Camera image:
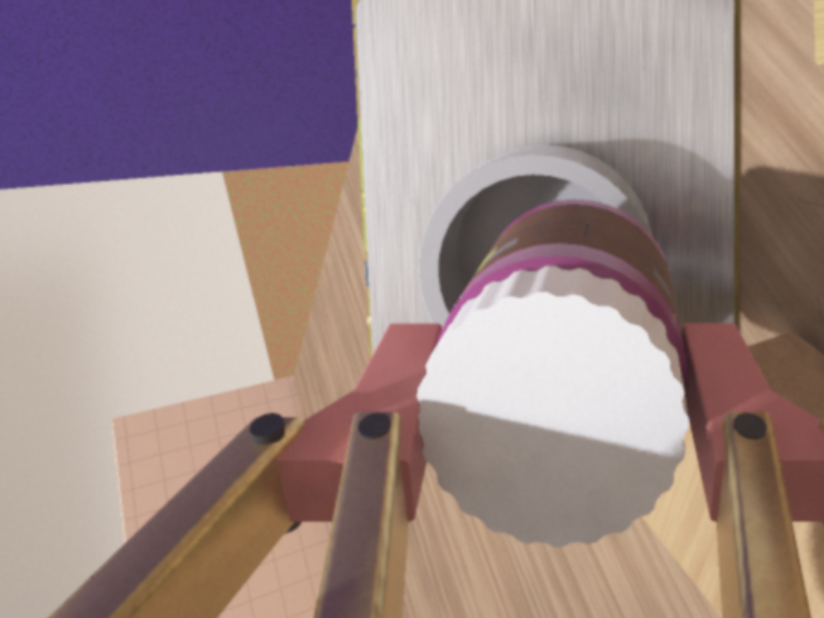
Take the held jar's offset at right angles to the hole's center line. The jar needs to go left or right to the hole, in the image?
Left

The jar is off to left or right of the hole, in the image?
Right

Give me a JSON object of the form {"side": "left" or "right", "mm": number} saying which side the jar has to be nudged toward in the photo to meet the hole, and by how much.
{"side": "left", "mm": 10.5}

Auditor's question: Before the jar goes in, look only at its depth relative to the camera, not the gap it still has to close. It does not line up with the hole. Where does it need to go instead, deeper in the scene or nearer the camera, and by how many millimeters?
Deeper in the scene, 5.1 mm

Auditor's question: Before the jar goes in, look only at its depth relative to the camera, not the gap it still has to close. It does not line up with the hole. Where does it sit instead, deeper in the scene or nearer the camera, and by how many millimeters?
Nearer the camera, 5.1 mm

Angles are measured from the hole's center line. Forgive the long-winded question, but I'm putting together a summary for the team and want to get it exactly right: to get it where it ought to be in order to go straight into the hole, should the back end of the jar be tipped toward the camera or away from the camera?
Toward

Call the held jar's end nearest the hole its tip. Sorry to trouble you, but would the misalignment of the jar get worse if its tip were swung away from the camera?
No

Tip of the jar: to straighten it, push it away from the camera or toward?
Away
